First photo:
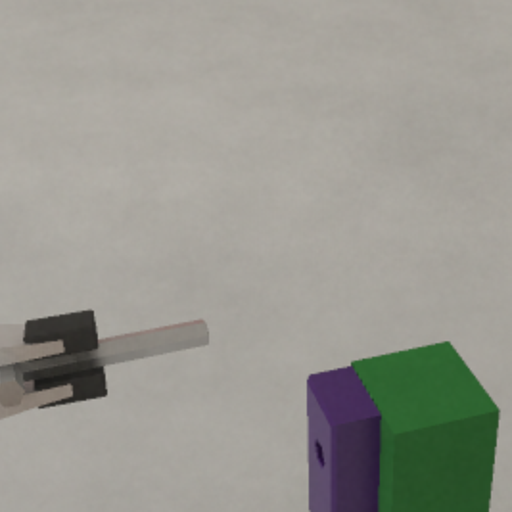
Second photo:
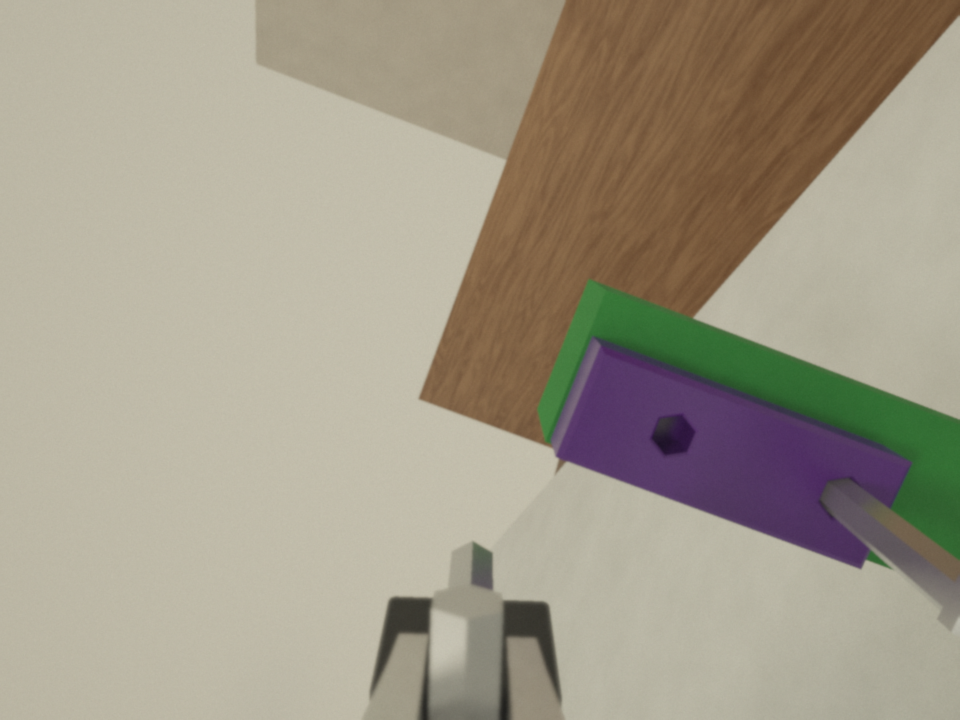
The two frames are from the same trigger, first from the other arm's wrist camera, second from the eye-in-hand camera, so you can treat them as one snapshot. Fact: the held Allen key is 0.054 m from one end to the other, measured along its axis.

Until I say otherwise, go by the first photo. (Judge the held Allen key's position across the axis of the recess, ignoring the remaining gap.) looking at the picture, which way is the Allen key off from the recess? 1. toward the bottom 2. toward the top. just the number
2
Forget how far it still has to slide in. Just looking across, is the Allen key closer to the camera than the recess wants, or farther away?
farther away
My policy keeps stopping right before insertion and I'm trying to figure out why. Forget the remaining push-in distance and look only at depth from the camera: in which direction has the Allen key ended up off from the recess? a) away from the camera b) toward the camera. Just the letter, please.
a
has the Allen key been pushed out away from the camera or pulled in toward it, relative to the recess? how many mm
pushed out away from the camera, 1.6 mm
